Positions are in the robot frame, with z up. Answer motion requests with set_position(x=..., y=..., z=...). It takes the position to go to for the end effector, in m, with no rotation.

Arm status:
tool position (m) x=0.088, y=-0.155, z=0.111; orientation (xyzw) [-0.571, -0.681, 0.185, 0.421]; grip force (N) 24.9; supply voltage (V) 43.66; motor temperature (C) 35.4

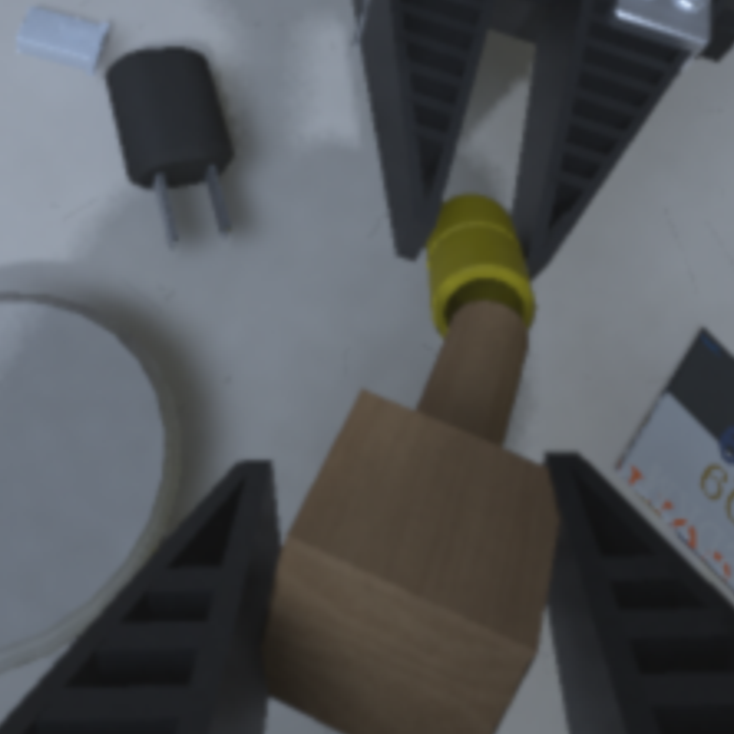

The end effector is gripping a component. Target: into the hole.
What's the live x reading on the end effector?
0.088 m
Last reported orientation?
[-0.571, -0.681, 0.185, 0.421]
